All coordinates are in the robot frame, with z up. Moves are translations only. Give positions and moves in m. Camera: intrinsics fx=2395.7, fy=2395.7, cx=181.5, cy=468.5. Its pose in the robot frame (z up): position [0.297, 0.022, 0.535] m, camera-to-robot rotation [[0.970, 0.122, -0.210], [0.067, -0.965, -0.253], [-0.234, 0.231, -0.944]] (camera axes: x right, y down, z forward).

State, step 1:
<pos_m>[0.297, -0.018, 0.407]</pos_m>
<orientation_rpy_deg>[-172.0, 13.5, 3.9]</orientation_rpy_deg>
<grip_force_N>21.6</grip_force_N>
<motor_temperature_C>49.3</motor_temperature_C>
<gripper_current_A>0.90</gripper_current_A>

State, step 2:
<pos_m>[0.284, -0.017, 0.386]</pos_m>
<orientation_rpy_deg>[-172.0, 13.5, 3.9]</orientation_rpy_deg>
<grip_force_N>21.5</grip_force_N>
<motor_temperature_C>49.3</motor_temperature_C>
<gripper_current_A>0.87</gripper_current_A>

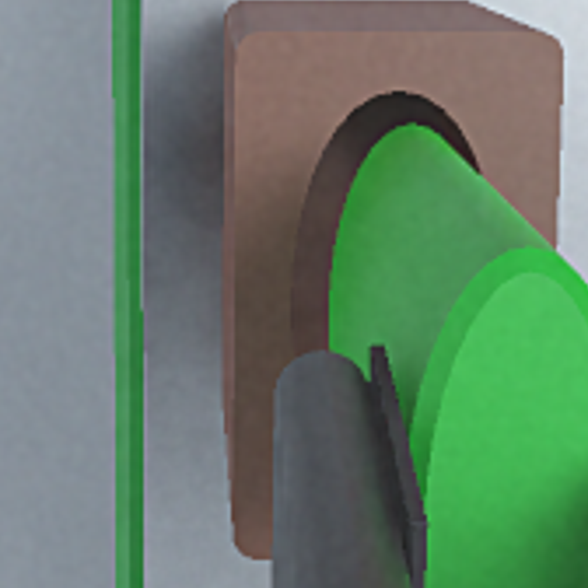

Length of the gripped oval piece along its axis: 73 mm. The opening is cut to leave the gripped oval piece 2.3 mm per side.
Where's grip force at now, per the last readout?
21.5 N

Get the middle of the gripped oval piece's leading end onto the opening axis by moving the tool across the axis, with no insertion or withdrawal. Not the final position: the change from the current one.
[-0.001, 0.000, 0.000]
